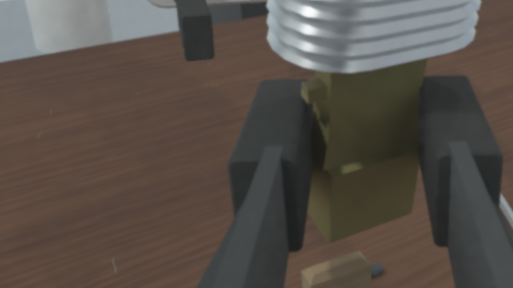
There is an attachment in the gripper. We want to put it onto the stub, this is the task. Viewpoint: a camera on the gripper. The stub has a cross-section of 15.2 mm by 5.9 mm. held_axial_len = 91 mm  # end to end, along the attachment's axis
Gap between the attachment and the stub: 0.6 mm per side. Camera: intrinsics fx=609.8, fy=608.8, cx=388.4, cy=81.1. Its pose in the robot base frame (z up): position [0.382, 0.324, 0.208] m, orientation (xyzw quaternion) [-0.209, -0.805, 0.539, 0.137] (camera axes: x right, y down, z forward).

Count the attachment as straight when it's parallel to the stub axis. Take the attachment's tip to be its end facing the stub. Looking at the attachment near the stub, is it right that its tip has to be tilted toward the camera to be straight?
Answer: Yes

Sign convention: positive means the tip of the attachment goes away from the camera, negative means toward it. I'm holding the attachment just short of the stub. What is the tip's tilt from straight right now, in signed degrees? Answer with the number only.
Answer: 9

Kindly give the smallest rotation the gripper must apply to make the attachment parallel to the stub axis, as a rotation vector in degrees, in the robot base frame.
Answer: [10, 1, 0]

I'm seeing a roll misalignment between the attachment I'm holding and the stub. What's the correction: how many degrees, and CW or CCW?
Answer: 3° CW

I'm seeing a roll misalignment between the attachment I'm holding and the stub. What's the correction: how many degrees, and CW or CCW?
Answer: 3° CW

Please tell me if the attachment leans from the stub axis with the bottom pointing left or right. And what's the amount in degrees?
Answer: left, 5°

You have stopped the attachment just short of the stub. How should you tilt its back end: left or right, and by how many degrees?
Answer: Left, 5°

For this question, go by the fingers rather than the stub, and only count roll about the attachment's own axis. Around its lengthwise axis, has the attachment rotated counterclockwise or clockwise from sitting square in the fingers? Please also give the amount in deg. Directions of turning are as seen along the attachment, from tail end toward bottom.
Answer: counterclockwise, 29°

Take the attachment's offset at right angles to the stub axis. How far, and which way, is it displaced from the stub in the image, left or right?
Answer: 5.7 mm right

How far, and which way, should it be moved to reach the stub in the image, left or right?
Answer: 5.7 mm left

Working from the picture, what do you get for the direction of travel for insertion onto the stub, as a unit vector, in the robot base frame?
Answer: [0.00, 0.00, -1.00]

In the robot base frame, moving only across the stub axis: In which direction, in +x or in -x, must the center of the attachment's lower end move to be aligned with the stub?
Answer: +x

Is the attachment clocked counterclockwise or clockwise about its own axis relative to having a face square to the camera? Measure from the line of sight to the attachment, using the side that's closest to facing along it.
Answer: counterclockwise

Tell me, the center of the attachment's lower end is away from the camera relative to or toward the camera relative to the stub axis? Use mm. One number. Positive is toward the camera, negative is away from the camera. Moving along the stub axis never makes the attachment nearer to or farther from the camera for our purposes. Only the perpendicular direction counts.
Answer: -0.4

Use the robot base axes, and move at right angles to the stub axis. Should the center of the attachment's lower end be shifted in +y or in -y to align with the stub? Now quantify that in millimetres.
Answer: -y, 2.0 mm

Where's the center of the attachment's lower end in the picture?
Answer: (359, 210)

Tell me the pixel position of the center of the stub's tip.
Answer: (336, 262)

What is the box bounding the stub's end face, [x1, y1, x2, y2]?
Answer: [309, 251, 362, 274]

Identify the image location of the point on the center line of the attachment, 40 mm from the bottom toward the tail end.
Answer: (372, 57)

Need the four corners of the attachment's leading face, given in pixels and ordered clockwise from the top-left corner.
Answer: (303, 208), (385, 181), (413, 213), (328, 245)

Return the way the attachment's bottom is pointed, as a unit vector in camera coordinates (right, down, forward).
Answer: [-0.09, 0.85, 0.52]

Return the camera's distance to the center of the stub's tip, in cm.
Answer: 14.9 cm

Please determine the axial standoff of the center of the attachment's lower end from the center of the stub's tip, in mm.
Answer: 13.7 mm

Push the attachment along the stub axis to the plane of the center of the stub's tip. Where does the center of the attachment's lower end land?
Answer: (360, 260)

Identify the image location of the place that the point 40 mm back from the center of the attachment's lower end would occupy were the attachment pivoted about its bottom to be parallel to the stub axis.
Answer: (354, 43)

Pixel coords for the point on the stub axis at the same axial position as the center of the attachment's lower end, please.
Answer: (333, 213)
